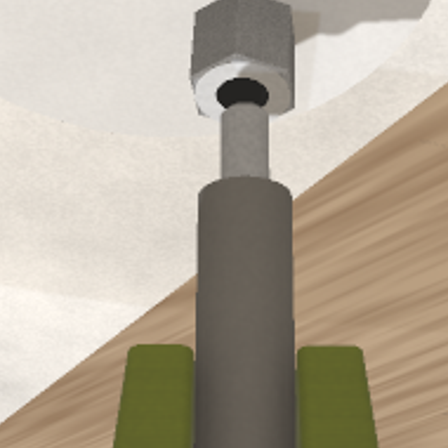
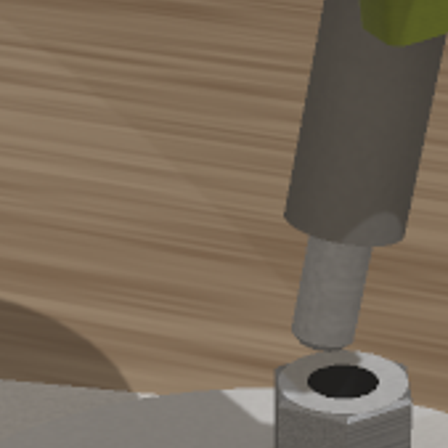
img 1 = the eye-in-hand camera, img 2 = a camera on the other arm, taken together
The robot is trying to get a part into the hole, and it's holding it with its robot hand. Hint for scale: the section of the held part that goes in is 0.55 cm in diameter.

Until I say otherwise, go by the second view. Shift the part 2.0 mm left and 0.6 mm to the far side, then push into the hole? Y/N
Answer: No. That move goes the wrong way. Tilt the part's back end 9 deg left and 7 deg to the near side, pivoting on its leading end. Shift the part 2.0 mm right and 0.6 mm to the far side. Then push it straight in.
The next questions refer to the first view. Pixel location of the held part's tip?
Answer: (244, 110)
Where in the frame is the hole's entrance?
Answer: (242, 95)
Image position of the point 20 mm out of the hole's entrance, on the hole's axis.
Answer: (235, 233)
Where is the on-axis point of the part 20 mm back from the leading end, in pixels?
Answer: (244, 272)
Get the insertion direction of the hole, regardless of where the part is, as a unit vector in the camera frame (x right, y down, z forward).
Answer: [0.05, -0.82, 0.58]
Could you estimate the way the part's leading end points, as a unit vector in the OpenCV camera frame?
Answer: [0.01, -0.91, 0.40]
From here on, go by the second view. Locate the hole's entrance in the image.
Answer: (342, 381)
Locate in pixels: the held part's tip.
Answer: (320, 343)
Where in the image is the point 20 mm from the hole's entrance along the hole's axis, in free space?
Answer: (348, 173)
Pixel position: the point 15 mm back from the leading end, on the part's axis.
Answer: (353, 179)
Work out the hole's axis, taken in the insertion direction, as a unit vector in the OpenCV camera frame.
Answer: [0.05, 0.84, 0.54]
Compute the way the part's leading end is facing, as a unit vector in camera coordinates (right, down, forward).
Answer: [-0.13, 0.89, 0.45]
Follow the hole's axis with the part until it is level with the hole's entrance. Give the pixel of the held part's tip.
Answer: (319, 384)
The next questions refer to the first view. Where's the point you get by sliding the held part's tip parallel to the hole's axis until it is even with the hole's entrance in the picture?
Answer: (246, 83)
